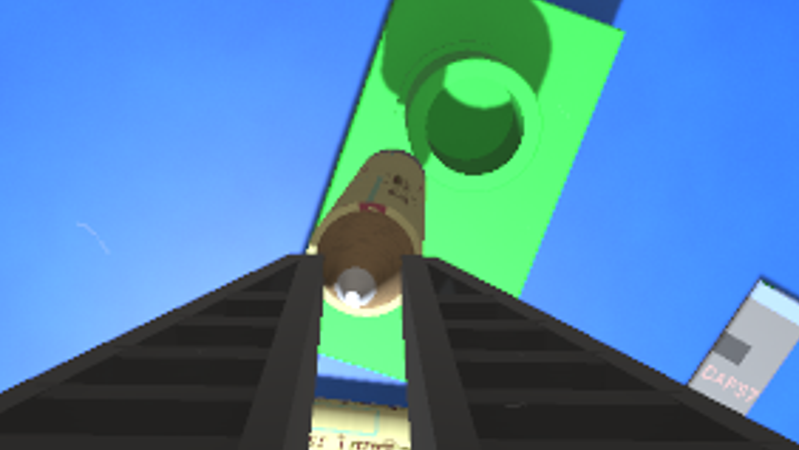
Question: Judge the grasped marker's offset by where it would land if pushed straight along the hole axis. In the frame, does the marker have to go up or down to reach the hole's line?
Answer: It has to go up in the frame.
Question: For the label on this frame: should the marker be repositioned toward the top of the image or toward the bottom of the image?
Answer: Top
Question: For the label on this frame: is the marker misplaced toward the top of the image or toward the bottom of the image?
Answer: Bottom
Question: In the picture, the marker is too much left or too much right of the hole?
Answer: Too much left
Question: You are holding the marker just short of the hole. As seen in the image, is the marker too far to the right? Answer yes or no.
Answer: No
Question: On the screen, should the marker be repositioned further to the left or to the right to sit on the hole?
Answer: It should be repositioned further to the right.
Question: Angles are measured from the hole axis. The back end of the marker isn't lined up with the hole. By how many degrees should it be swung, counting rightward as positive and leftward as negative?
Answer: +3.1°
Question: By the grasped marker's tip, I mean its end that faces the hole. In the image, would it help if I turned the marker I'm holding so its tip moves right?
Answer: No
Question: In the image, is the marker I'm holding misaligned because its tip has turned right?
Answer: Yes
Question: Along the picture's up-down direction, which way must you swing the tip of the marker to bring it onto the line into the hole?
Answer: Upward
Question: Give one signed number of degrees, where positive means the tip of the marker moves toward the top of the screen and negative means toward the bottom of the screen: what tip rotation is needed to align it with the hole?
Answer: 5.7
